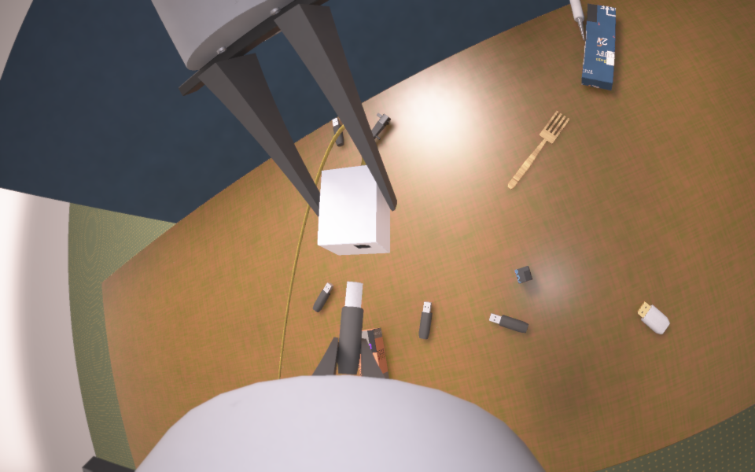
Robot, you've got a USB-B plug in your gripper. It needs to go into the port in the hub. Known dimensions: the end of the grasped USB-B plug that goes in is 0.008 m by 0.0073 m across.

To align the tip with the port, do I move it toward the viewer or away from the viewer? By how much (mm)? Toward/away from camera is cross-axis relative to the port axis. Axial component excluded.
Hard to tell from this view: probably between 1 mm away and 11 mm away. I'd look again from closer, or from another side.
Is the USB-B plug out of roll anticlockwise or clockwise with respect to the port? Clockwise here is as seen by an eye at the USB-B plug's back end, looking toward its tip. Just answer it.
clockwise
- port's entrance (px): [363, 246]
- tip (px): [354, 284]
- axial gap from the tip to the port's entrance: 19 mm
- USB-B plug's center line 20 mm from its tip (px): [351, 325]
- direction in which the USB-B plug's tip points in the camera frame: [0.07, -0.92, 0.39]
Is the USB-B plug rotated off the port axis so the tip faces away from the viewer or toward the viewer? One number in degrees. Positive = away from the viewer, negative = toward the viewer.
8.0
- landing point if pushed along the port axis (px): [355, 243]
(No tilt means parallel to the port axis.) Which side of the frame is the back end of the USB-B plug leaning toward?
Left
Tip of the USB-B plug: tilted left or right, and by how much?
Right by 3.6°
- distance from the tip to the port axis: 7 mm
